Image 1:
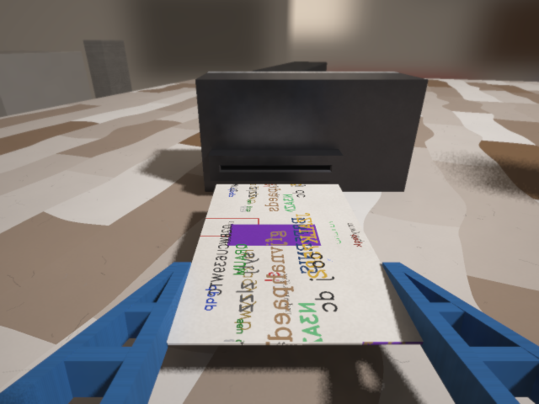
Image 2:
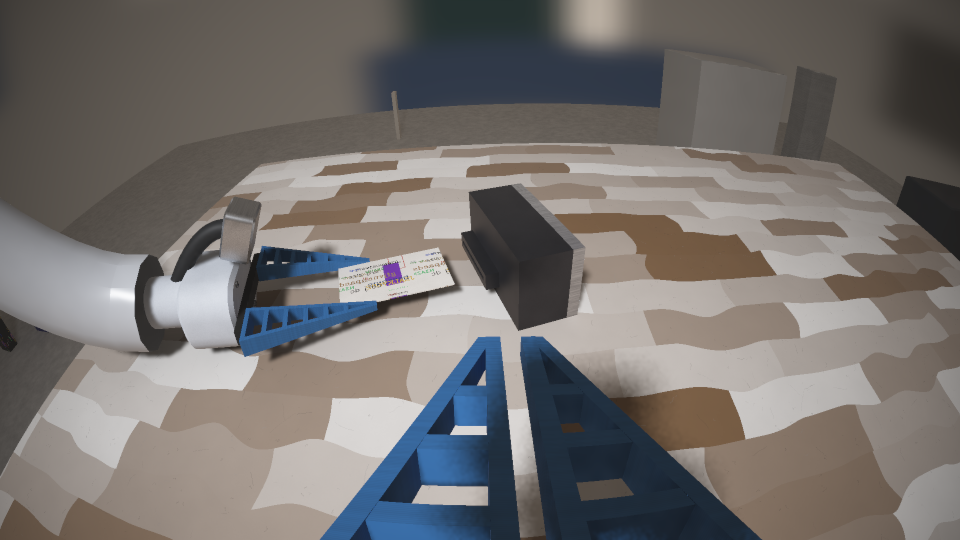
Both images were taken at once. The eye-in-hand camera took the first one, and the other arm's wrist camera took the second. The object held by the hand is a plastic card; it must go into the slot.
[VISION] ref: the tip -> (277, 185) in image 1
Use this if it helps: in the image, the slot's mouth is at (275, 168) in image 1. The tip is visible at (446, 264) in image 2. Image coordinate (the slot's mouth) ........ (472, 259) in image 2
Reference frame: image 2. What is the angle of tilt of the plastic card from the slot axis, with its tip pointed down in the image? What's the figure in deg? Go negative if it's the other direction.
0
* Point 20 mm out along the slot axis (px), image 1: (277, 183)
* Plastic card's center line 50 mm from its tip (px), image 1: (284, 248)
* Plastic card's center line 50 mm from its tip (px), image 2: (384, 278)
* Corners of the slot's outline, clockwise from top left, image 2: (463, 241), (483, 277), (483, 279), (463, 243)
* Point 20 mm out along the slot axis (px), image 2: (448, 264)
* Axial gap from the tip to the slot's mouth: 21.9 mm
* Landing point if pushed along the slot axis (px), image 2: (472, 259)
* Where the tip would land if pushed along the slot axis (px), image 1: (275, 168)

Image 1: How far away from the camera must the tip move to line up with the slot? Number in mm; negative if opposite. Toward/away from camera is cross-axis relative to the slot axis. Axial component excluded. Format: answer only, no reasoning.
0.2

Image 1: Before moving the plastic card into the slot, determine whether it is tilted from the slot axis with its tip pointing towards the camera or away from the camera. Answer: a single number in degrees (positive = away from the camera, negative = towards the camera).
0

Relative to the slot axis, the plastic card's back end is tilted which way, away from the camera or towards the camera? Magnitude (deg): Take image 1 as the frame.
0 degrees
